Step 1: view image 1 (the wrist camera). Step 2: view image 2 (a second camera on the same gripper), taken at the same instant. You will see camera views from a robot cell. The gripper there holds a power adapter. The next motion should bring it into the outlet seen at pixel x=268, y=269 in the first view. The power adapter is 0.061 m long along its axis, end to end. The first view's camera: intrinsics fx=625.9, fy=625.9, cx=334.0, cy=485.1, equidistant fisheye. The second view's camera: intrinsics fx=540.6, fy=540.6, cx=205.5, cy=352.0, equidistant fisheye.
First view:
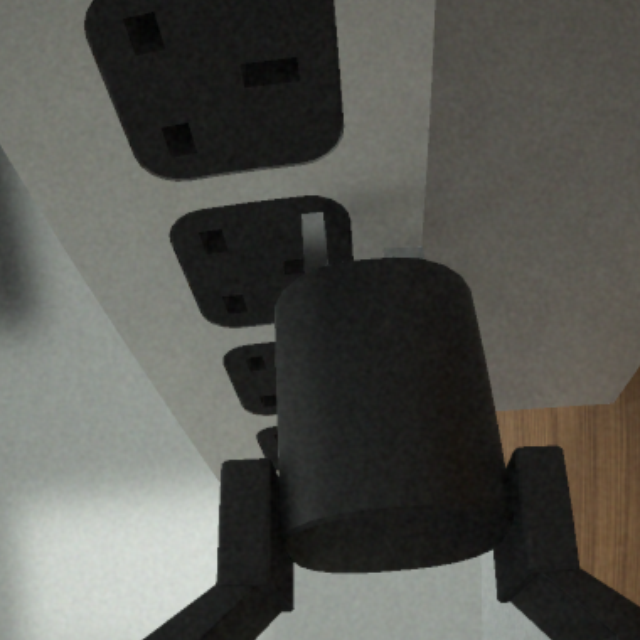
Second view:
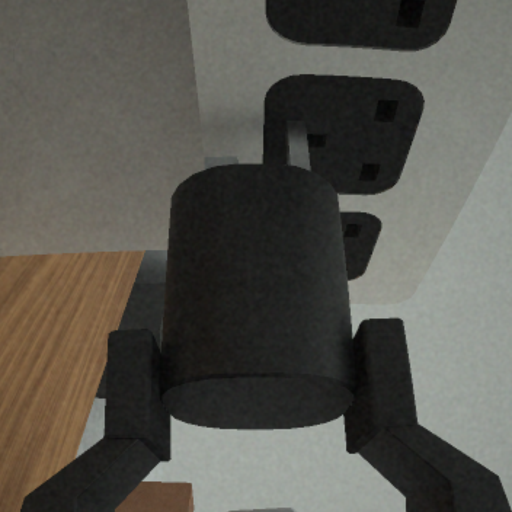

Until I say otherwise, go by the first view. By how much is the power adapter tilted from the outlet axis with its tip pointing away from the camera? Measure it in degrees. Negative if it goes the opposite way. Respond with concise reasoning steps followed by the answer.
Tip at (365, 254)
50 mm back along its center line: (391, 484)
If it were straight, that would be at (392, 485)
The difference has a component of 0.8 px closer to the camera
At about 2.05 px/mm, that's 0.8 / 2.05 = 0.4 mm
Its back end leans asin(0.4 / 50) = 0° that way
Answer: 0
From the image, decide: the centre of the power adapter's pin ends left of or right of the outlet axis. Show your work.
Tip at (365, 254), outlet at (268, 269)
Gap along the axis ≈ 2.4 mm
Pushed straight in, it lands at (364, 246)
Its miss has a component of 97.5 px right
Scale that way ≈ 4.79 px/mm
Offset = 97.5 / 4.79 = 20.4 mm
Answer: Right
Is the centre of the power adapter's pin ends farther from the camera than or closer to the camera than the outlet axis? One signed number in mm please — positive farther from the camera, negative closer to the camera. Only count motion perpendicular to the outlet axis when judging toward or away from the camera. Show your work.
The first view: tip at (365, 254), outlet at (268, 269)
The second view: tip at (252, 160), outlet at (338, 141)
Let g be the gap along the axis, d the offset away from the first view's camera, and s the offset to the right in the first view
s ≈ 20.3 mm
In the first view it looks -2.9 mm out along the axis: 0.77 g + 0.64 d - 0.06 s = -2.9
In the second view it looks 1.5 mm out along the axis: 0.73 g - 0.66 d - 0.19 s = 1.5
Solving: g = 2.4 mm, d = -5.5 mm
Answer: -5.5
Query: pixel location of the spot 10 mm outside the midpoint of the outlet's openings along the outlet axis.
(269, 306)
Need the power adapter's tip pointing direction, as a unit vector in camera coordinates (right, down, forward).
[-0.06, -0.94, 0.34]
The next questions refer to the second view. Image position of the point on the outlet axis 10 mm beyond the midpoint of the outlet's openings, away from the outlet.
(343, 173)
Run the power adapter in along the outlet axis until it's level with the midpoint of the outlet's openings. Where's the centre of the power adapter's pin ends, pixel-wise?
(252, 152)
